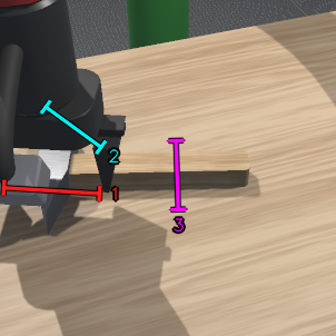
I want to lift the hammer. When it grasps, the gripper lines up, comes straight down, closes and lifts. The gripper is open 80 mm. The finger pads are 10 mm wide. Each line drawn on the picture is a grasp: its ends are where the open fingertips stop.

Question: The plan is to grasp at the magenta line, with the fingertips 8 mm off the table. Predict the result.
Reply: It swings in the fingers, since they grip too far from its center of mass.
